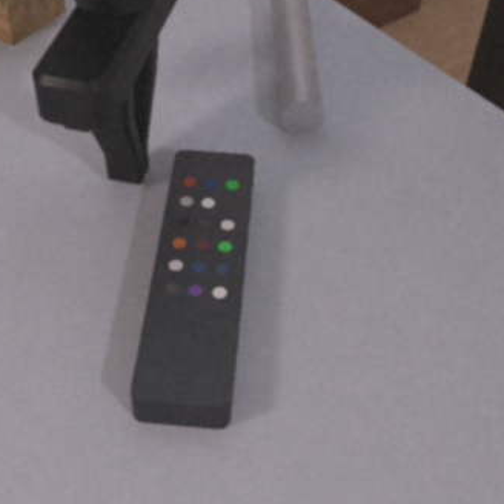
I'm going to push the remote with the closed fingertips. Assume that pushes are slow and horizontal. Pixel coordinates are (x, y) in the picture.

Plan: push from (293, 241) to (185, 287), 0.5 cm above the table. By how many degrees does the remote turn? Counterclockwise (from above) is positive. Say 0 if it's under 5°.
0

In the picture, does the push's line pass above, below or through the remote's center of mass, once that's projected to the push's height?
Through it

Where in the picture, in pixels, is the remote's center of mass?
(199, 273)

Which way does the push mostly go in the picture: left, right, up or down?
left
